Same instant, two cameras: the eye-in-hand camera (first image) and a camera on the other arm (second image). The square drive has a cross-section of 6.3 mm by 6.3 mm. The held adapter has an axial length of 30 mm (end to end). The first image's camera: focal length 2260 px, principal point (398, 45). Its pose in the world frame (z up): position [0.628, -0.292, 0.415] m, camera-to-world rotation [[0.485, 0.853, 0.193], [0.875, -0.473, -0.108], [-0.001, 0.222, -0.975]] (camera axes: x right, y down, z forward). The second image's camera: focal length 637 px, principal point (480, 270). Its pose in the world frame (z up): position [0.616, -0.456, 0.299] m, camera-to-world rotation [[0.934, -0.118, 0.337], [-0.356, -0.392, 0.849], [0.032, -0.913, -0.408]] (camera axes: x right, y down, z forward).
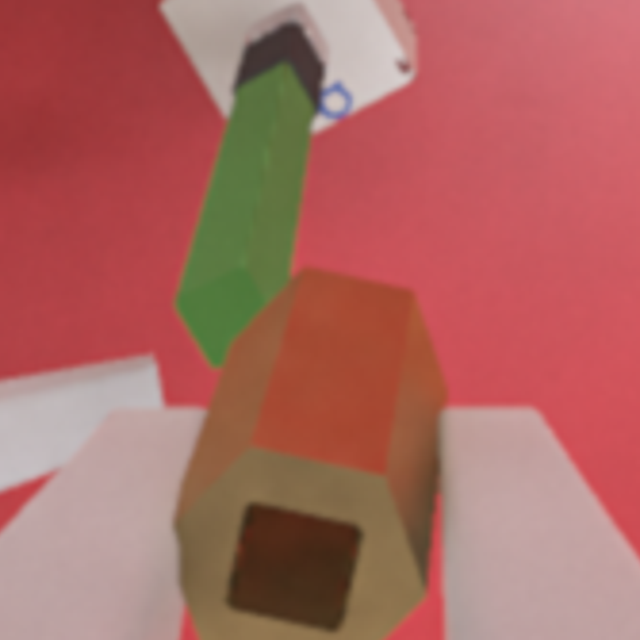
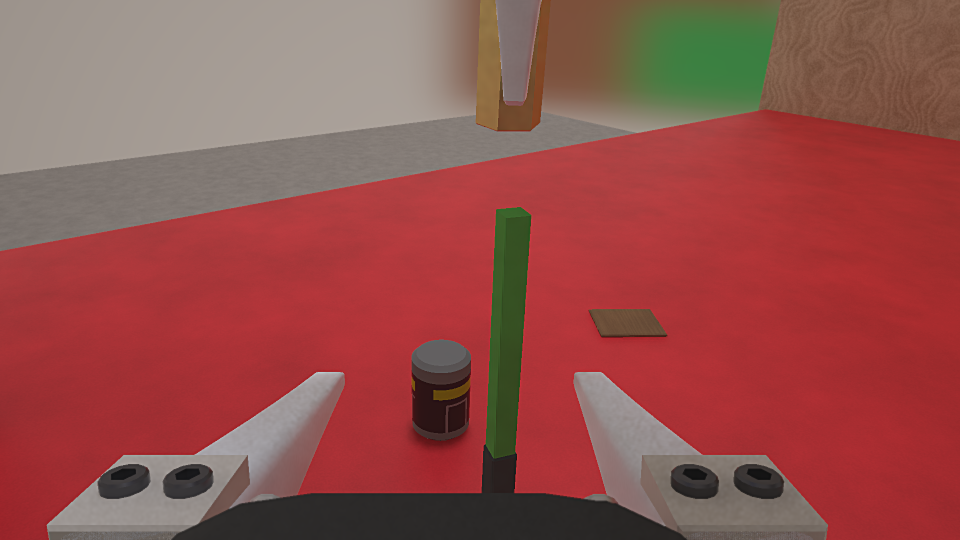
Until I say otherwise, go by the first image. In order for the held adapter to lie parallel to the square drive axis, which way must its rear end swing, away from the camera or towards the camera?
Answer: Towards

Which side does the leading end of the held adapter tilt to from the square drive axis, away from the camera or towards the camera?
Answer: Towards

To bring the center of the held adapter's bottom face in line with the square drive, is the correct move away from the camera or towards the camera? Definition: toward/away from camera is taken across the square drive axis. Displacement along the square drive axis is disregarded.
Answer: Away
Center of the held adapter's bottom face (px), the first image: (340, 364)
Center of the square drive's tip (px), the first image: (228, 317)
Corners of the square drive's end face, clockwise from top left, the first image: (171, 302), (243, 263), (285, 333), (213, 371)
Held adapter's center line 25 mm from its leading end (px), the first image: (302, 528)
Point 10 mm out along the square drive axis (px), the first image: (217, 365)
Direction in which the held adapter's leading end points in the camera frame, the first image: [0.06, -0.24, 0.97]
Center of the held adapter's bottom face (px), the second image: (508, 124)
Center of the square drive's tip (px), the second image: (513, 212)
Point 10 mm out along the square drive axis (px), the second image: (516, 169)
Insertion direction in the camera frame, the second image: [-0.03, 0.91, 0.41]
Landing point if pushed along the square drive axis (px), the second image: (504, 199)
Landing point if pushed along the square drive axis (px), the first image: (346, 279)
